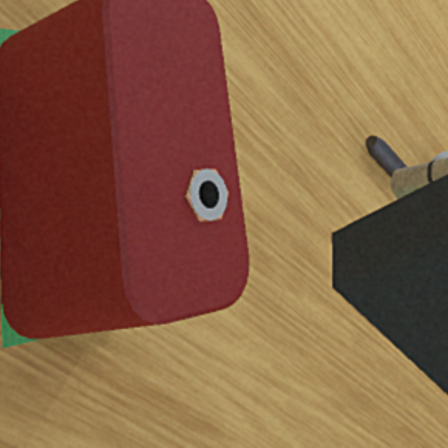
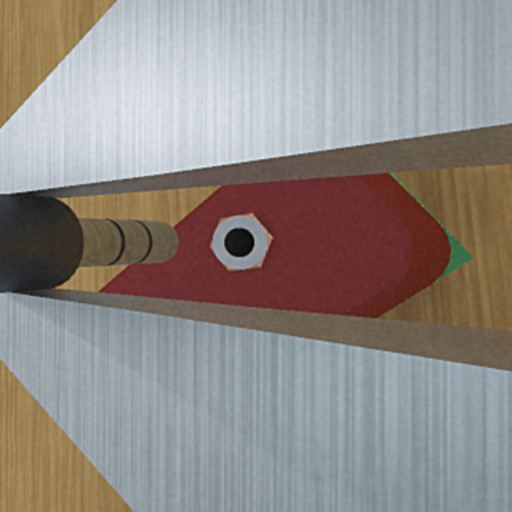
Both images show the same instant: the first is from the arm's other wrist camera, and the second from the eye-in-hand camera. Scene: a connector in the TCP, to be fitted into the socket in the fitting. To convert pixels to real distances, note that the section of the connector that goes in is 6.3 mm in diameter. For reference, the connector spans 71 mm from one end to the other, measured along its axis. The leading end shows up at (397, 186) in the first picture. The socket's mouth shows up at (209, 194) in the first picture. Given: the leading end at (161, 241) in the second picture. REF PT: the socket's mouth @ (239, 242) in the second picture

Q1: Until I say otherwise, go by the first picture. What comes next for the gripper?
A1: Move the connector 0.8 cm toward the top of the picture and 0.8 cm to the far side. Then guide it straight in.
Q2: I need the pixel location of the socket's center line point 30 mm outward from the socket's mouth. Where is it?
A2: (299, 171)
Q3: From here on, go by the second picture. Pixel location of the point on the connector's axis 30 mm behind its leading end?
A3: (44, 242)
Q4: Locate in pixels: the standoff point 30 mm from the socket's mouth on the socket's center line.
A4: (180, 241)
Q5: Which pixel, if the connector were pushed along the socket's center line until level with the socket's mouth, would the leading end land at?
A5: (289, 243)
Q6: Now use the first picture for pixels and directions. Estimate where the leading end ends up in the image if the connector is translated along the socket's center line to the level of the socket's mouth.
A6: (192, 231)
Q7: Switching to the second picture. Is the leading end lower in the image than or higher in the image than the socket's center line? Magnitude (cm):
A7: 0.0 cm
